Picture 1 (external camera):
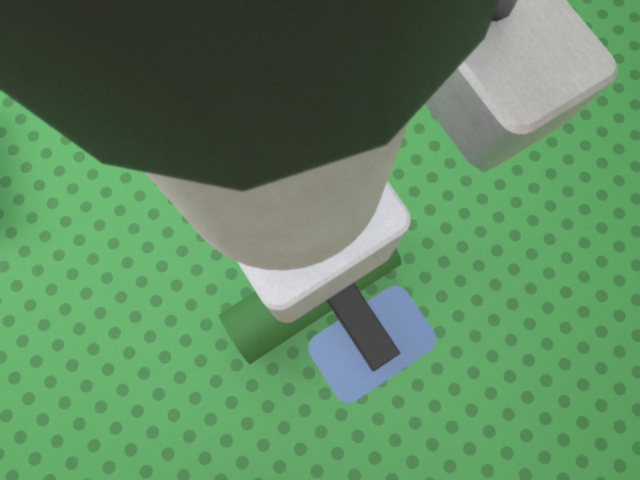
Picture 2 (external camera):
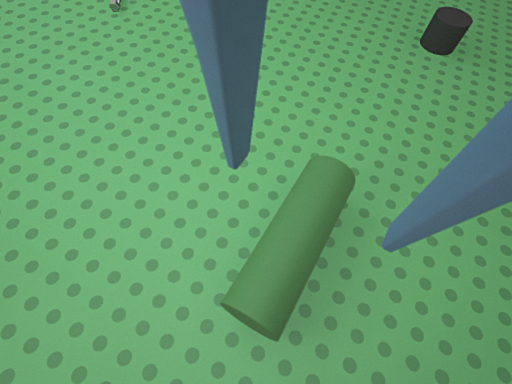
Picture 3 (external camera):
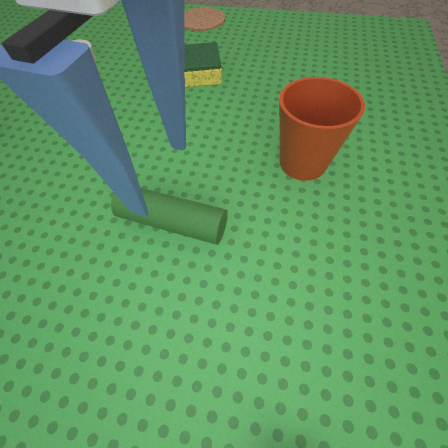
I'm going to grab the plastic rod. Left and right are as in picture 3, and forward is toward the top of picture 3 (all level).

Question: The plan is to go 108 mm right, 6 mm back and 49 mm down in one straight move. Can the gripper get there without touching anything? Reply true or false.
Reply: true
